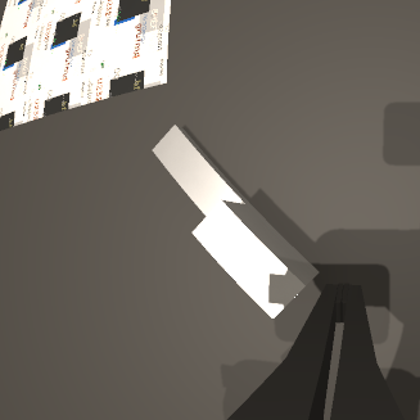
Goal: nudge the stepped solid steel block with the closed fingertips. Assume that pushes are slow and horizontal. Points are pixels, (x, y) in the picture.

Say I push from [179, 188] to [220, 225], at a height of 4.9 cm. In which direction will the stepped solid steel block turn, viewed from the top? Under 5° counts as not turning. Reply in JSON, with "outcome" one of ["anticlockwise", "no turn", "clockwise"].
{"outcome": "no turn"}
